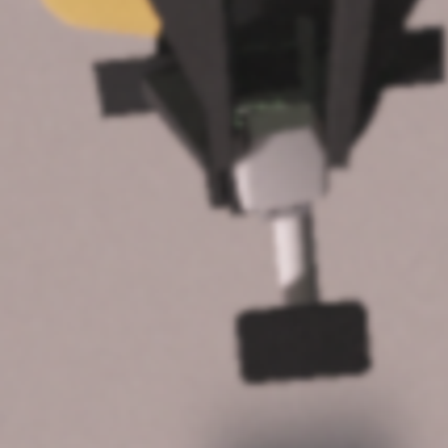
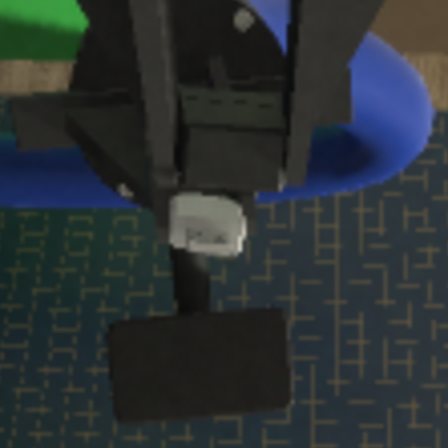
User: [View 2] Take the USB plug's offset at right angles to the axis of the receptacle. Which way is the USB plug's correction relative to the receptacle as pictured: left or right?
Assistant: Right
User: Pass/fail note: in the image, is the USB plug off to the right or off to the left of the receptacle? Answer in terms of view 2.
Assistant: Off to the left
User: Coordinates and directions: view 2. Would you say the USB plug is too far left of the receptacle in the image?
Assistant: Yes
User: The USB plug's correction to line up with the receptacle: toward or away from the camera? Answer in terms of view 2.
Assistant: Toward
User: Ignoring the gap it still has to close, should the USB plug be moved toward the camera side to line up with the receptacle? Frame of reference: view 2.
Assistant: Yes
